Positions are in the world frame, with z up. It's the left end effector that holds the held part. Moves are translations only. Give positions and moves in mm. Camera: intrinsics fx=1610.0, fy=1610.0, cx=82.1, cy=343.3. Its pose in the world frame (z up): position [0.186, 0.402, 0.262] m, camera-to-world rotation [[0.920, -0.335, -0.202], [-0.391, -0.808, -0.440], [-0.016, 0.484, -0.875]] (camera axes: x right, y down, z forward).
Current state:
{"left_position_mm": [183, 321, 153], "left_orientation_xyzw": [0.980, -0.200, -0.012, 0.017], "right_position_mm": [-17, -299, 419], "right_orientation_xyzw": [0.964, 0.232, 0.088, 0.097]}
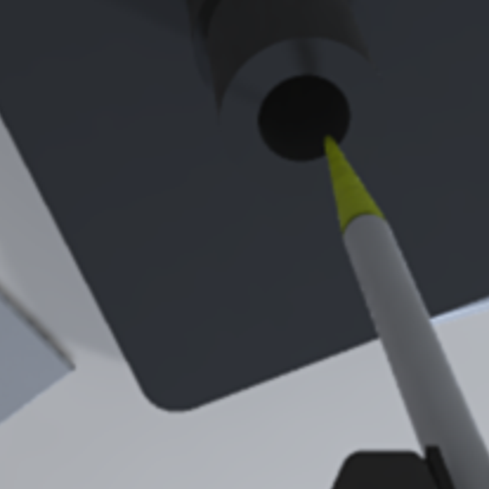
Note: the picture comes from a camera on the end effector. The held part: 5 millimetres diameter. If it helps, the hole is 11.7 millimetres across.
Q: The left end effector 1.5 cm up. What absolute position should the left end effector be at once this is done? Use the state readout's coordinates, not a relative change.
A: [183, 321, 168]
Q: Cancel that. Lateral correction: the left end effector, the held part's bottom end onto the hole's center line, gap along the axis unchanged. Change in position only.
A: [-2, 3, 0]
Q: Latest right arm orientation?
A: [0.964, 0.232, 0.088, 0.097]
